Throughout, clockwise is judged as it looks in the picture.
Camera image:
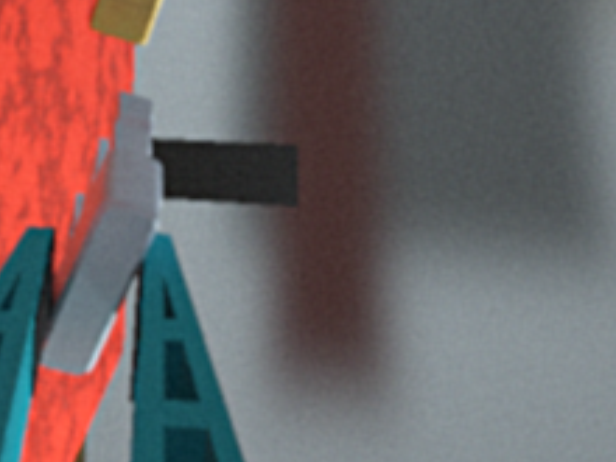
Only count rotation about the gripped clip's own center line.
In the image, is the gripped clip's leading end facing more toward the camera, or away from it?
away
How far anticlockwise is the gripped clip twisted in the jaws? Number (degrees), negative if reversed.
-16
